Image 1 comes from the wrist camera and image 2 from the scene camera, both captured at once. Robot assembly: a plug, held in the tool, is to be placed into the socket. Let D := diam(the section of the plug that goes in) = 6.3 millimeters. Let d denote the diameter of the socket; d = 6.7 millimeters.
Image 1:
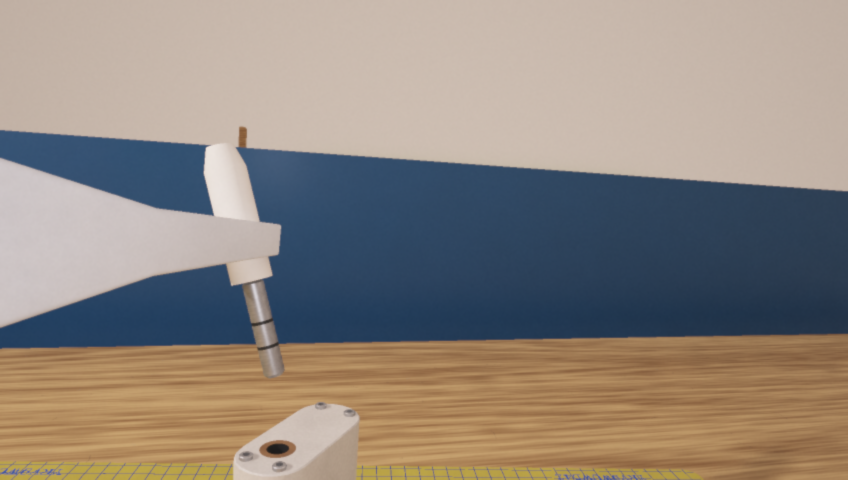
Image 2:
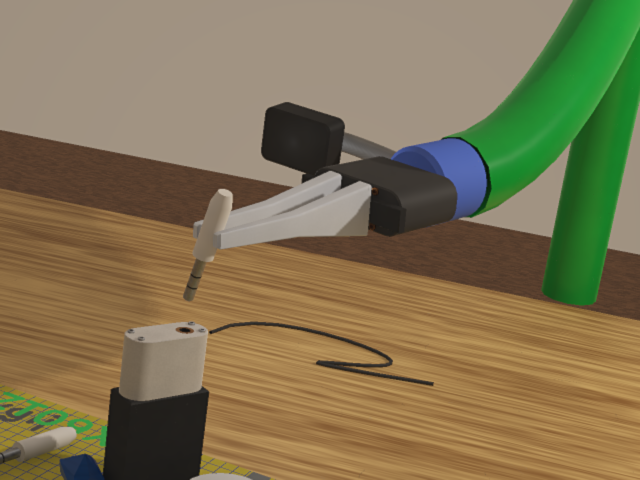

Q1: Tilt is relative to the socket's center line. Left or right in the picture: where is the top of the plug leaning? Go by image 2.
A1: Right
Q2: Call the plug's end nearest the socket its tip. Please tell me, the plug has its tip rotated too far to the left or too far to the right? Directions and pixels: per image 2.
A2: Too far to the left.
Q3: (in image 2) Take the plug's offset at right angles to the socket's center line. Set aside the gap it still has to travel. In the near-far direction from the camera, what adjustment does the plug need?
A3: Move it farther from the camera.
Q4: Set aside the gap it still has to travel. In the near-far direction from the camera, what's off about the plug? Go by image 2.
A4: It's too near the camera.
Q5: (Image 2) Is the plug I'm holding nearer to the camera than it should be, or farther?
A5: It's nearer than it should be.
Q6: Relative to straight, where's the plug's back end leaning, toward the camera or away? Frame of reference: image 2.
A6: It's leaning toward the camera.
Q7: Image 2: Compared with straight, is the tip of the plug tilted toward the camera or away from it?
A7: The tip is tilted 13° away from the camera.
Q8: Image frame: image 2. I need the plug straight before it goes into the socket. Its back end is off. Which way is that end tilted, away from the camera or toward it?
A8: Toward the camera.
